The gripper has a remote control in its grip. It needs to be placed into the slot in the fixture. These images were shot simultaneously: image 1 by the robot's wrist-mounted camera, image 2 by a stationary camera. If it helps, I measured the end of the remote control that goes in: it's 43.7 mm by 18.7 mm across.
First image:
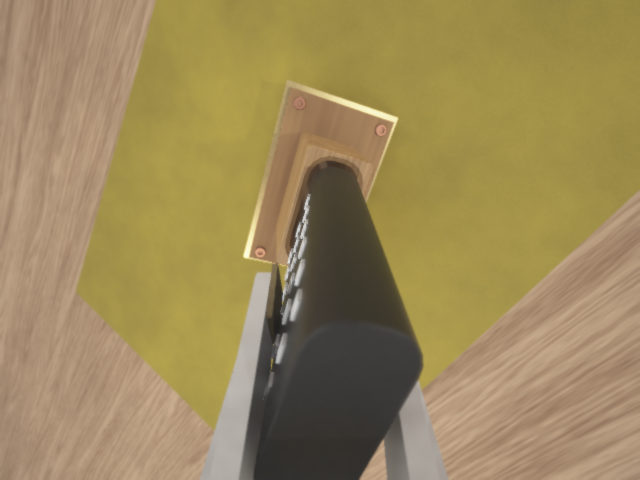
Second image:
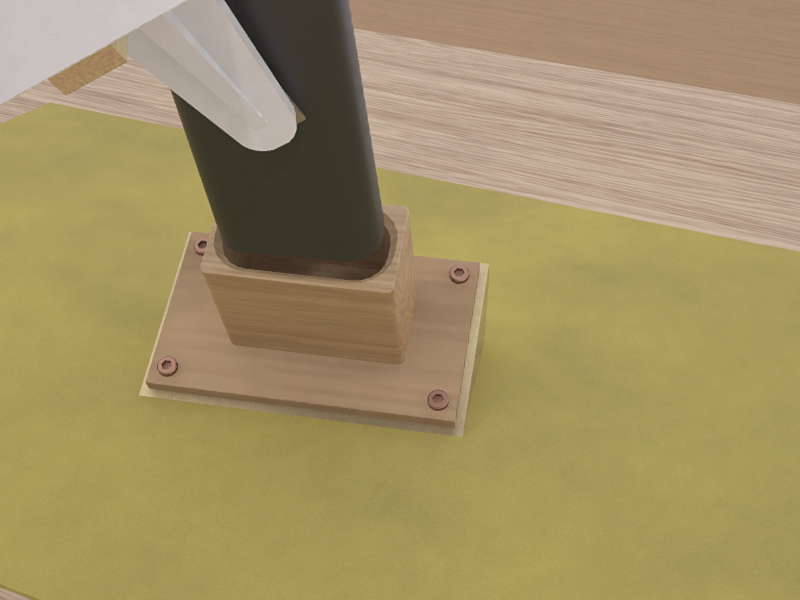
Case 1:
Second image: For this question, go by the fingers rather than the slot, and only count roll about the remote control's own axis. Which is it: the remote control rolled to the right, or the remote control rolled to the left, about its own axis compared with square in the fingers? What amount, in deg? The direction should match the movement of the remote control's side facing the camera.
Left, 18 degrees
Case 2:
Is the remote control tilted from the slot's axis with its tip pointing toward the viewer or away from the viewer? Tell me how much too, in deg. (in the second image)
Toward, 6 degrees
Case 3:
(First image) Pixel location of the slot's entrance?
(323, 216)
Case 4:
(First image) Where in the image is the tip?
(324, 219)
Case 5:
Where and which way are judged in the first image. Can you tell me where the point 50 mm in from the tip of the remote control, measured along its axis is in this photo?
(326, 286)
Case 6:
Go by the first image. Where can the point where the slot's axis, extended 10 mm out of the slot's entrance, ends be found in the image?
(326, 225)
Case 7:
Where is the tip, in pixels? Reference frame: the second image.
(302, 229)
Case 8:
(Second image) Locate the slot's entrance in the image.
(305, 238)
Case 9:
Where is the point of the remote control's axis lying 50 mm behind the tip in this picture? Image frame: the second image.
(267, 90)
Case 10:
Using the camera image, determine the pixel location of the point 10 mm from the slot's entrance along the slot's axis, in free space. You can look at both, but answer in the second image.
(299, 217)
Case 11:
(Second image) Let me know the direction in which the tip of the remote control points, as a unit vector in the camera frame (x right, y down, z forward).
[0.09, 0.59, 0.80]
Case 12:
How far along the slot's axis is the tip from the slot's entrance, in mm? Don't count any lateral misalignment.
4.0 mm
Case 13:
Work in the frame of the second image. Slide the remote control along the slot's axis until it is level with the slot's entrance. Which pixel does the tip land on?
(304, 238)
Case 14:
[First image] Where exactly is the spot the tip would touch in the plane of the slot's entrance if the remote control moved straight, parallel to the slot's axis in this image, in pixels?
(322, 216)
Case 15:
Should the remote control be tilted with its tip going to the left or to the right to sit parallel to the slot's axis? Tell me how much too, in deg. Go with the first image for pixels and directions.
Left, 6 degrees
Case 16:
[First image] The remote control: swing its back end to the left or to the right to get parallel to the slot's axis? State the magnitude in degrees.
Right, 6 degrees
